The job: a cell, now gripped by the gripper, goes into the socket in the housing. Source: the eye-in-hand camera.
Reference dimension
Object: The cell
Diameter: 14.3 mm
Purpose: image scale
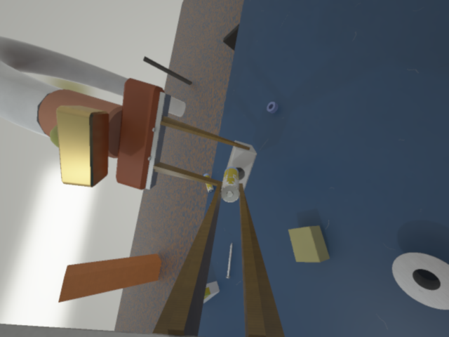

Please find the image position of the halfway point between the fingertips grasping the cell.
(230, 187)
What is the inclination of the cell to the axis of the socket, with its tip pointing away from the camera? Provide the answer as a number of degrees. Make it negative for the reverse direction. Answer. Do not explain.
0
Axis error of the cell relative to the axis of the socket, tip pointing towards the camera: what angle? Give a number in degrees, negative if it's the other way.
0
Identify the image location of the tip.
(231, 173)
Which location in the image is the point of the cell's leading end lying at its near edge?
(231, 166)
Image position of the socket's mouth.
(238, 174)
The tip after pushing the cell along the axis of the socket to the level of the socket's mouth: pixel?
(231, 169)
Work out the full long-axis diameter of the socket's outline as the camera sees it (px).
14
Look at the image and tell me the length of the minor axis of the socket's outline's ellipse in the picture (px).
13
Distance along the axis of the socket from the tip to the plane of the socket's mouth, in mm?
Hard to tell at this size: probably 0 to 19 mm. A closer look would settle it.
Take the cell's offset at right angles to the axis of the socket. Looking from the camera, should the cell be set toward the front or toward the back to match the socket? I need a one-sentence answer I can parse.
It should be set toward the back.
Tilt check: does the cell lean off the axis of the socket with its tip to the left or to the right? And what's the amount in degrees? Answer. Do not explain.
0°
